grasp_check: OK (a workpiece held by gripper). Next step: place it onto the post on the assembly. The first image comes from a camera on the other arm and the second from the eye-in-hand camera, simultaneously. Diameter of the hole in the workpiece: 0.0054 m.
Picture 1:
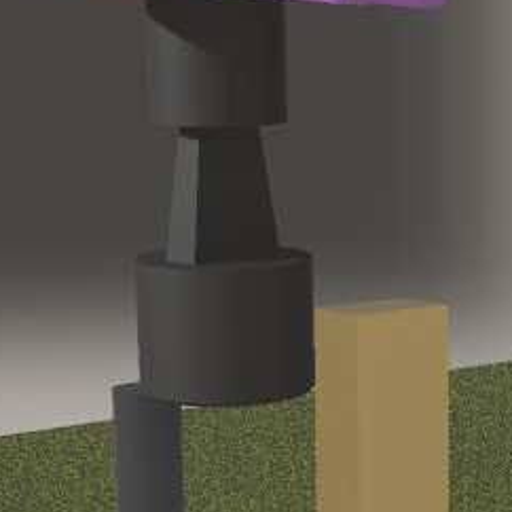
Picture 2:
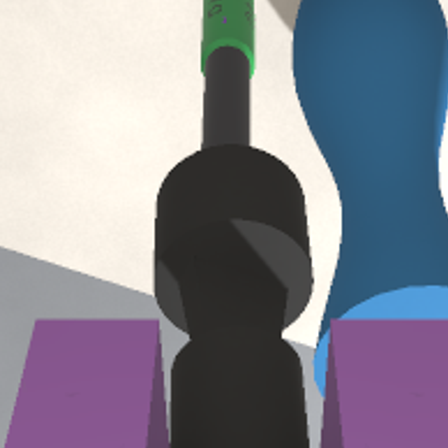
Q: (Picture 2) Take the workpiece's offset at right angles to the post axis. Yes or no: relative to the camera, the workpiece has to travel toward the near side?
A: No

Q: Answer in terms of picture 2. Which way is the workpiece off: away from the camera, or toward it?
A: toward

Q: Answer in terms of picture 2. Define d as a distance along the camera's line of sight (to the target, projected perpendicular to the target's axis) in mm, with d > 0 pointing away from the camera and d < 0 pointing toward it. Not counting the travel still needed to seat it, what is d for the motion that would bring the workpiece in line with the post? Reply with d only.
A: 6.7

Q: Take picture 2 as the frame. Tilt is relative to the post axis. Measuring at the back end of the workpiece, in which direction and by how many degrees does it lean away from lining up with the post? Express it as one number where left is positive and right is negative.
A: -1.8°

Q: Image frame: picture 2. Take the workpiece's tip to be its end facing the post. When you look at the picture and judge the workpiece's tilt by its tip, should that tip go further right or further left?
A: The tip should go further right.

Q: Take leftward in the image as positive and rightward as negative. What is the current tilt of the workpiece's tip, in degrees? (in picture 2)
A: 1.8°
